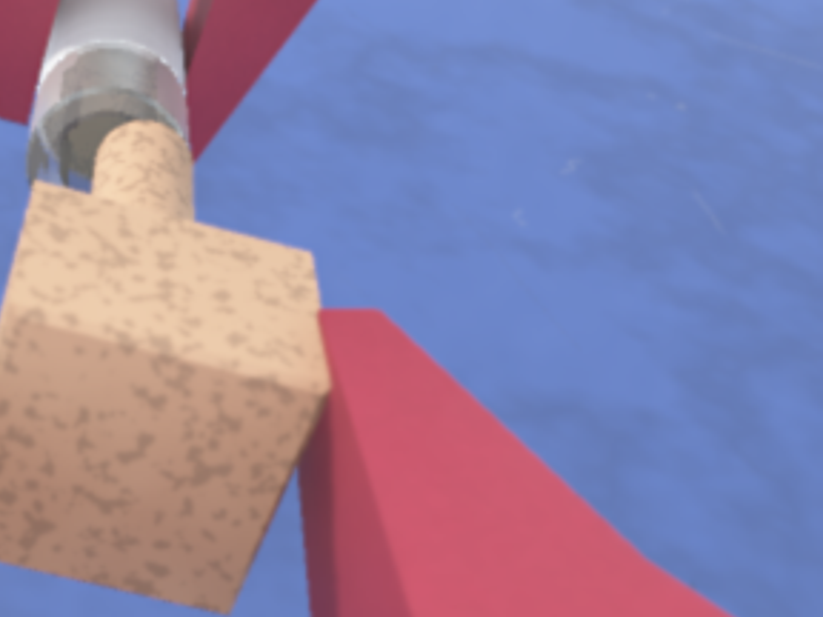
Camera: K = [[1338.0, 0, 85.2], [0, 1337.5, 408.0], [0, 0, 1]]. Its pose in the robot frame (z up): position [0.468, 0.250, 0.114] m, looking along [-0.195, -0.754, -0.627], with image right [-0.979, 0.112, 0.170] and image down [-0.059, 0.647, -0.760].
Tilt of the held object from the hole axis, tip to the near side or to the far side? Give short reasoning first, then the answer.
Tip at [144, 166]
30 mm back along its center line: [134, 356]
If it were straight, that would be at [144, 341]
The difference has a component of 15.2 px to the far side
At about 12.89 px/mm, that's 15.2 / 12.89 = 1.2 mm
Its back end leans asin(1.2 / 30) = 2° that way, so its tip points to the near side
So: Near side
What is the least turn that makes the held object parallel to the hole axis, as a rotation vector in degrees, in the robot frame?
[2, 0, 1]
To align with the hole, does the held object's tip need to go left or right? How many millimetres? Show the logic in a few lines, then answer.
Tip at [144, 166], hole at [107, 168]
Gap along the axis ≈ 2.2 mm
Pushed straight in, it lands at [144, 156]
Its miss has a component of 36.0 px right
Scale that way ≈ 11.46 px/mm
Offset = 36.0 / 11.46 = 3.1 mm
So: Left, 3.1 mm
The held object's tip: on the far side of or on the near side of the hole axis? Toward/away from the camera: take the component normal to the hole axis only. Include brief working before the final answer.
Tip at [144, 166], hole at [107, 168]
Gap along the axis ≈ 2.2 mm
Pushed straight in, it lands at [144, 156]
Its miss has a component of 12.4 px to the near side
Scale that way ≈ 10.77 px/mm
Offset = 12.4 / 10.77 = 1.2 mm
So: Near side
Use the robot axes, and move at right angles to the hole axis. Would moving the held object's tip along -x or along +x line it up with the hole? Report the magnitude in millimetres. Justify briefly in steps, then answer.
Move right ≈ -3.1 mm, along [-0.98, 0.15, 0.16]
Move to the far side ≈ 1.2 mm, along [-0.14, 0.13, -0.98]
x: -3.1 × -0.98 + 1.2 × -0.14 = 2.9 mm
So: +x, 2.9 mm
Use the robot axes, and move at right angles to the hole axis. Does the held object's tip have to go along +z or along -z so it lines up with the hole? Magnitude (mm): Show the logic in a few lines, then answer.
Move right ≈ -3.1 mm, along [-0.98, 0.15, 0.16]
Move to the far side ≈ 1.2 mm, along [-0.14, 0.13, -0.98]
z: -3.1 × 0.16 + 1.2 × -0.98 = -1.7 mm
So: -z, 1.7 mm
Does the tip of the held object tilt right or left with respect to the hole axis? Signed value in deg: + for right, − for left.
1
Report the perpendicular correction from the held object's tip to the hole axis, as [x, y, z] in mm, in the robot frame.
[2.9, -0.3, -1.6]
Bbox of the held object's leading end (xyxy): [95, 121, 192, 210]
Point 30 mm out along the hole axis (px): [97, 338]
